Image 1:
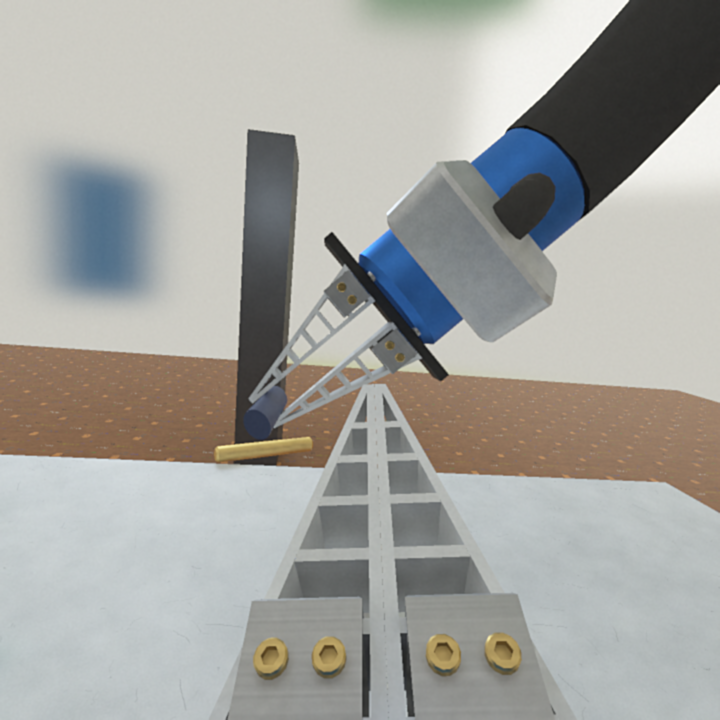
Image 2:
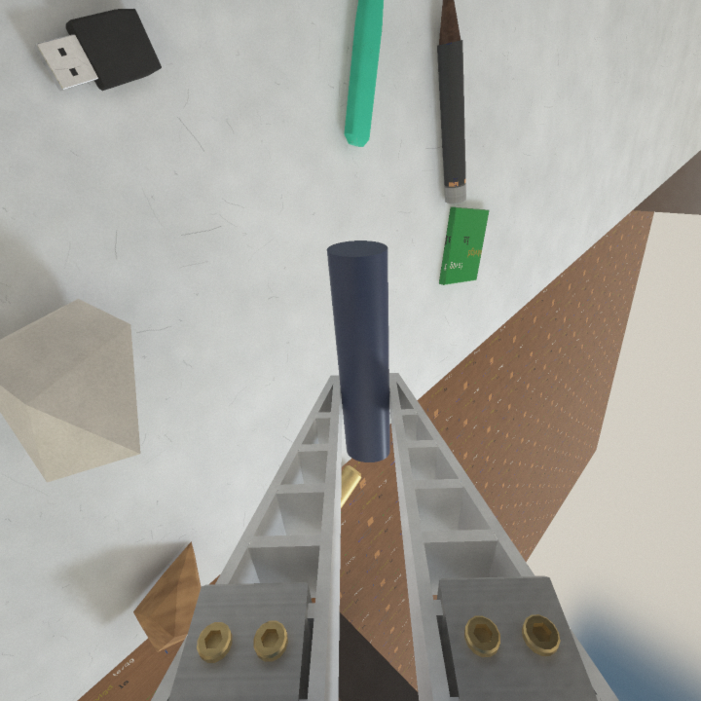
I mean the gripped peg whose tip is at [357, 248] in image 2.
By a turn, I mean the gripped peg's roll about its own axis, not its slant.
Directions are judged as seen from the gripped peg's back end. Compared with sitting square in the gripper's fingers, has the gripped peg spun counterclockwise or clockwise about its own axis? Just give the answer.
Counterclockwise
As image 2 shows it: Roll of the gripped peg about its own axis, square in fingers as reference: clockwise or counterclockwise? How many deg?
Clockwise, 8°
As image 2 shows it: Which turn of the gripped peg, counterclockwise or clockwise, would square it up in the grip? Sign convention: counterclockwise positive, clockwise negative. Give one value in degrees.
+8
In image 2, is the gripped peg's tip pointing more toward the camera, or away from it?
Toward
